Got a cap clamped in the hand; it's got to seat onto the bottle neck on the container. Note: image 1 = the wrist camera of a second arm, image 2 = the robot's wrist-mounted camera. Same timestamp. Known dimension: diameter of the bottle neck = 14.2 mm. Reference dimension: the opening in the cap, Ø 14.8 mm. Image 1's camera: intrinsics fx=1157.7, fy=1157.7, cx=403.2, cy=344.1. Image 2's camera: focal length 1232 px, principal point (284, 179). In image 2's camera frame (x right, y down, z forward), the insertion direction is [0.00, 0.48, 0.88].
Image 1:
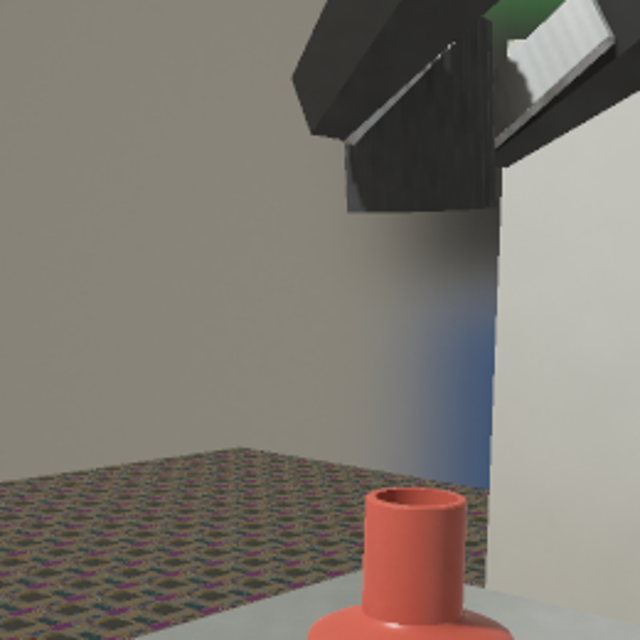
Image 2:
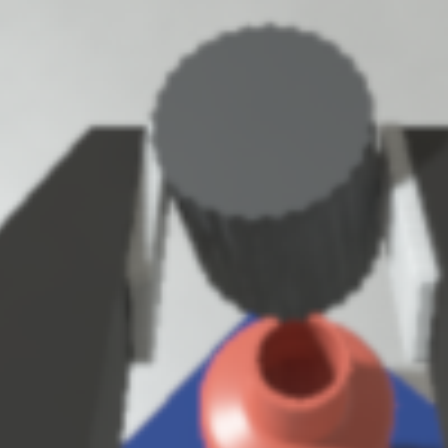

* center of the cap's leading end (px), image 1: (421, 209)
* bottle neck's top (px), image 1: (416, 497)
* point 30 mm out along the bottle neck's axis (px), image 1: (424, 281)
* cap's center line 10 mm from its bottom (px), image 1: (419, 134)
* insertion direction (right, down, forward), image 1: [-0.04, 1.00, 0.07]
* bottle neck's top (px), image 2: (299, 358)
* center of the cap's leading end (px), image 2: (288, 233)
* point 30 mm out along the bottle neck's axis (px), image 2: (301, 266)
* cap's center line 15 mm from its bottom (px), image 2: (272, 166)
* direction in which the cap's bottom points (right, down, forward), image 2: [0.10, 0.47, 0.88]
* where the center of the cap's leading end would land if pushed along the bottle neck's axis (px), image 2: (288, 362)
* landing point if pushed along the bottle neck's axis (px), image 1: (411, 498)
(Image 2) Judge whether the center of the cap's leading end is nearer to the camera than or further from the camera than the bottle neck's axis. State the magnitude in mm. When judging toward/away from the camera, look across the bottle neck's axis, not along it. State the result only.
0.6 mm nearer
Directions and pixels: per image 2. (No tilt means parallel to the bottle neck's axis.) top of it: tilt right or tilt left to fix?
right
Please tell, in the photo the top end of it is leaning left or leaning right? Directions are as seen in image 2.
left
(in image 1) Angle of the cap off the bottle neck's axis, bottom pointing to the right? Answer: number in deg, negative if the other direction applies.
4
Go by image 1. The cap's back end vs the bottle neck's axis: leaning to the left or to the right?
left
